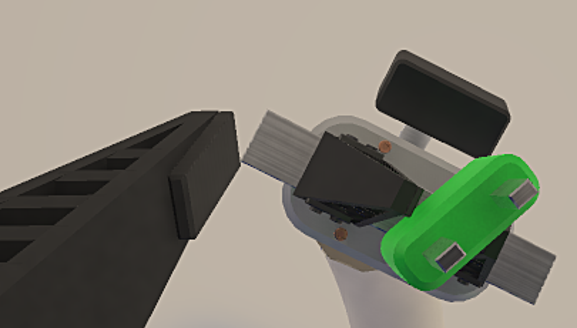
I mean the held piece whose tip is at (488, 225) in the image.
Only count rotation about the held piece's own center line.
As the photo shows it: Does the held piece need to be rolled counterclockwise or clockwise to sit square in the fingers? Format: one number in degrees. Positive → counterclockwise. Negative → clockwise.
24
